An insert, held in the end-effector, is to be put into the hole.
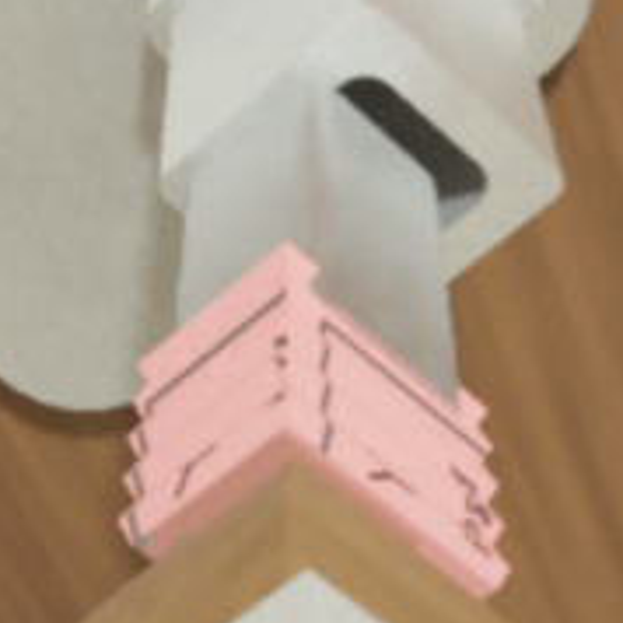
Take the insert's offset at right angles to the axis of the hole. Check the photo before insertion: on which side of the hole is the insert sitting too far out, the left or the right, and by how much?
The left, 3.4 mm
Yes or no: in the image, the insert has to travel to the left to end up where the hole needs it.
No
